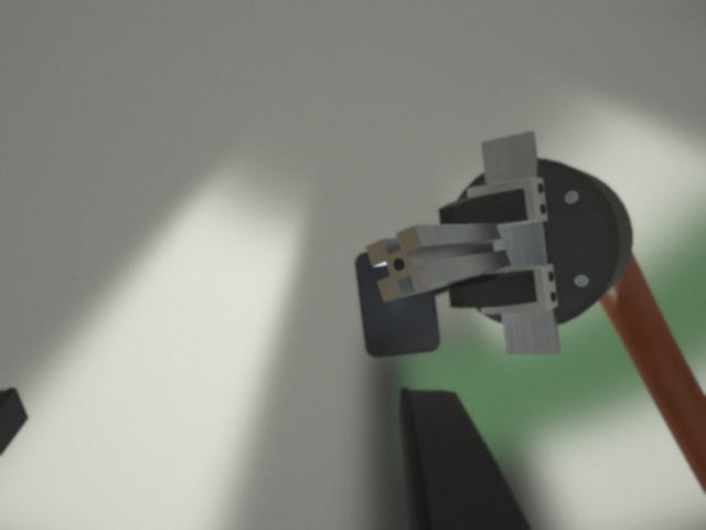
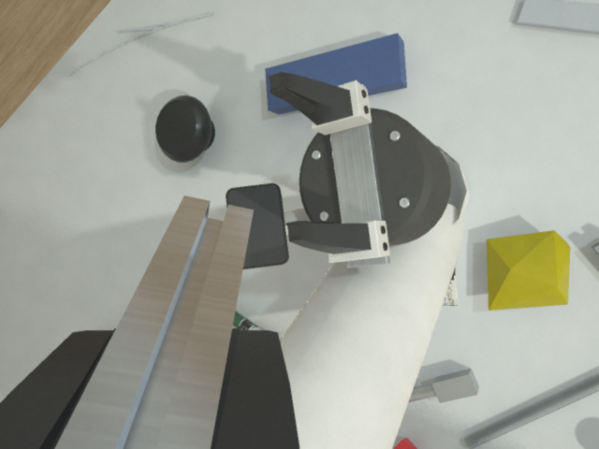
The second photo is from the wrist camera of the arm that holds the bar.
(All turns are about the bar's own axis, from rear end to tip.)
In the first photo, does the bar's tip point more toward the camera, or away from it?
Toward
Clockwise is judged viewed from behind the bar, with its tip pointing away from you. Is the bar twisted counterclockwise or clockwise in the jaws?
Clockwise
